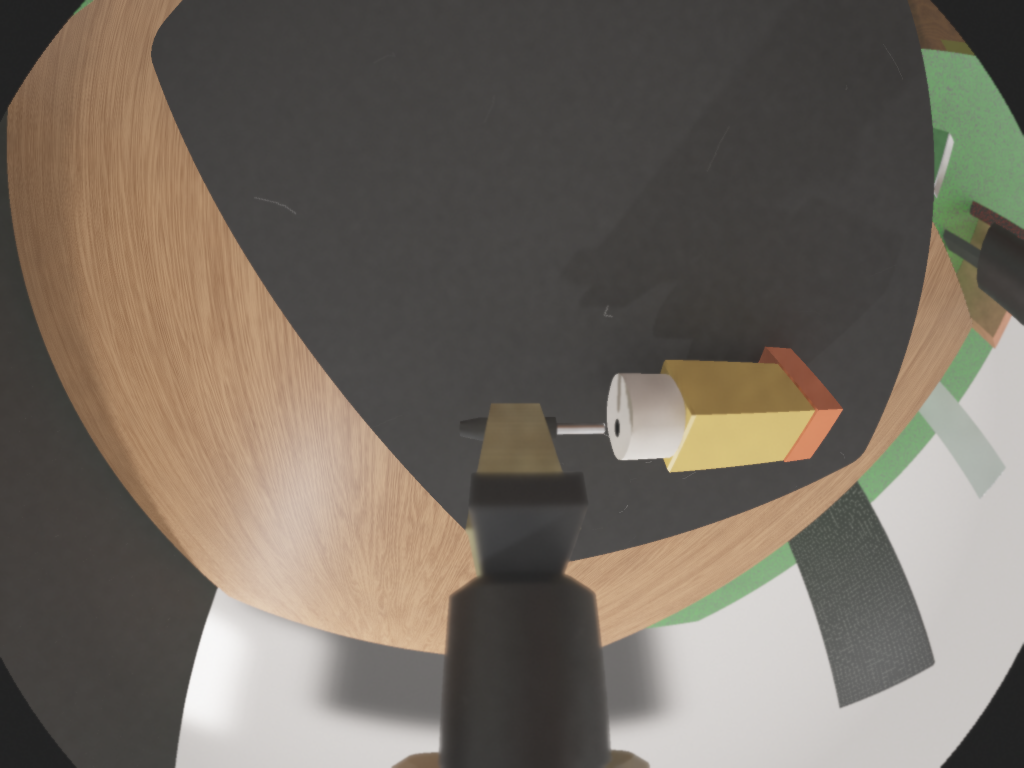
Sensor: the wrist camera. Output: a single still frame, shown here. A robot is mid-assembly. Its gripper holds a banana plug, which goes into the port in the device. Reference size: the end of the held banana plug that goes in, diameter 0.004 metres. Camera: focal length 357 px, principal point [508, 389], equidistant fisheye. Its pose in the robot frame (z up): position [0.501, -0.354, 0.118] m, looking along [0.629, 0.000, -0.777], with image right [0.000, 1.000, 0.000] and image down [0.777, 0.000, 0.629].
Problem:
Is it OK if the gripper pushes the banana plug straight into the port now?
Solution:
Yes. It's lined up and straight, so guide it straight in.

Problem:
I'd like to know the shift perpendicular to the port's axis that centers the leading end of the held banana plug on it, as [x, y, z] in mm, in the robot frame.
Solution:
[0.1, 0.0, 0.1]

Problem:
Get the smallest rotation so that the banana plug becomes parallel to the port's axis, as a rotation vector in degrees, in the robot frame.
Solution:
[0, 0, 0]

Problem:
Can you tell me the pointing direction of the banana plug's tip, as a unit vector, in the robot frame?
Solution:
[0.00, 1.00, 0.00]

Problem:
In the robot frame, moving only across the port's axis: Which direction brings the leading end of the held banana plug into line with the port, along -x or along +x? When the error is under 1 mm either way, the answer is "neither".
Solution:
neither
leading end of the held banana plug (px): [604, 427]
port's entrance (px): [617, 428]
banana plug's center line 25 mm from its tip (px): [535, 428]
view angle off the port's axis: 73°
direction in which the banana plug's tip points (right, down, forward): [1.00, 0.00, 0.00]
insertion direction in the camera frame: [1.00, 0.00, 0.00]
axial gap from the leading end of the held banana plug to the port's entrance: 5 mm
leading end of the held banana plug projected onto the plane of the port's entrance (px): [617, 427]
